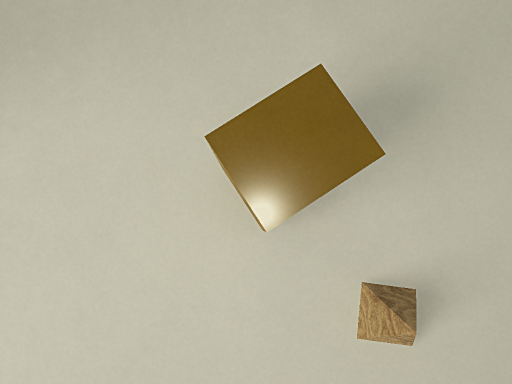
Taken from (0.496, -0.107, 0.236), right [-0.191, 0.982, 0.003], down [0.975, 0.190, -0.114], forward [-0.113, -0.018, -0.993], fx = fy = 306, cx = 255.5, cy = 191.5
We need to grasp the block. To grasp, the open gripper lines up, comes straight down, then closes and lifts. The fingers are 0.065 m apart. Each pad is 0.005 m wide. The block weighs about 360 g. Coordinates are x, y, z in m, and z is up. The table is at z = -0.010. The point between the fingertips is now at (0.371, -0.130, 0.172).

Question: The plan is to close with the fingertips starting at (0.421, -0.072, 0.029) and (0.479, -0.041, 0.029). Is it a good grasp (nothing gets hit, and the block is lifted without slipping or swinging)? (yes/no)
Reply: no
